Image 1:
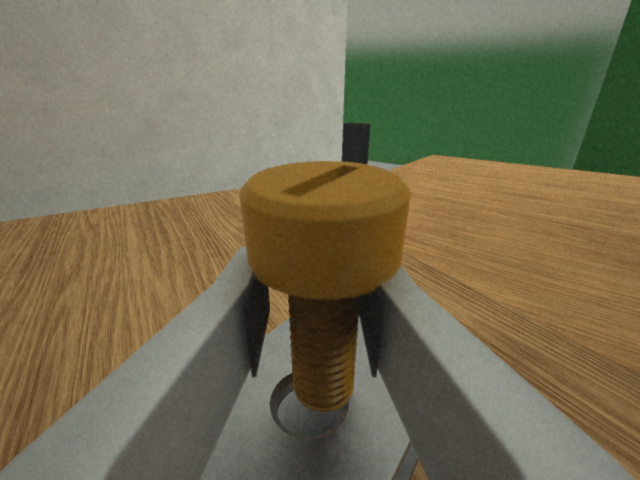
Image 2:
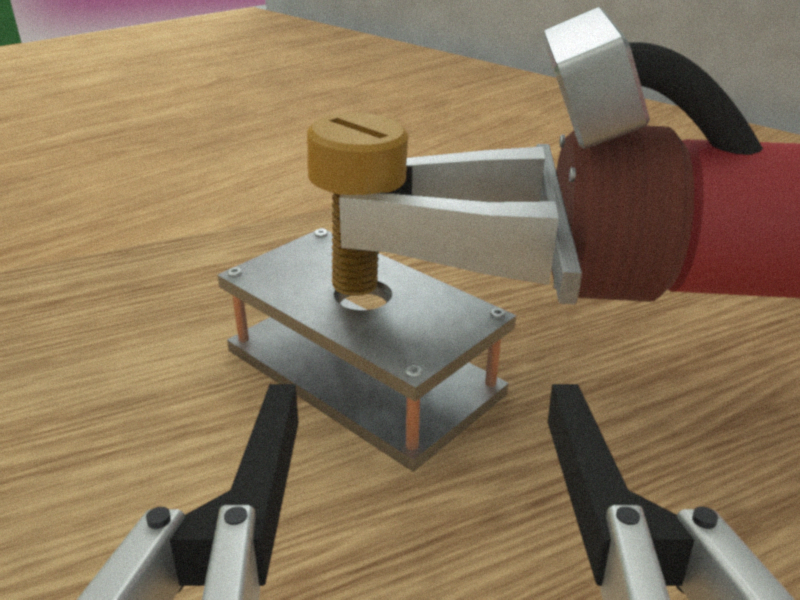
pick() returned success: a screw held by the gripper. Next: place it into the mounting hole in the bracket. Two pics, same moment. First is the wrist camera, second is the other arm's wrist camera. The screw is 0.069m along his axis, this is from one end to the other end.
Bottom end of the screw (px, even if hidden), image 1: (323, 385)
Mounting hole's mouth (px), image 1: (309, 400)
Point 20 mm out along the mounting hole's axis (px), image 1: (308, 352)
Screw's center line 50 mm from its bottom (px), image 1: (323, 251)
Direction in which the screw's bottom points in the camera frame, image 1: [0.01, 0.89, 0.46]
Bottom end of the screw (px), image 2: (354, 284)
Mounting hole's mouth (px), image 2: (363, 293)
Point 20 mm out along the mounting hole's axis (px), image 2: (362, 252)
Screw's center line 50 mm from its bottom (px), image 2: (357, 175)
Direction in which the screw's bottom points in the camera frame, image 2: [-0.05, 0.83, 0.55]
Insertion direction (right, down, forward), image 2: [-0.01, 0.84, 0.54]
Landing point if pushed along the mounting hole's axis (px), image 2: (354, 287)
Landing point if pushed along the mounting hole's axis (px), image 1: (323, 388)

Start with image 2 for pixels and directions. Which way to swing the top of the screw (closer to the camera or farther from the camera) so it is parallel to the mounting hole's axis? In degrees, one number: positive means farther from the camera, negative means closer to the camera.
+1

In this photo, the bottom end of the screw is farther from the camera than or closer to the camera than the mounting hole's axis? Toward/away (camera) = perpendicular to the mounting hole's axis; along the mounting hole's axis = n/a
Farther

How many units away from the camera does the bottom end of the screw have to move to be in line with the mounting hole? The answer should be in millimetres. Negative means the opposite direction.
-5.1
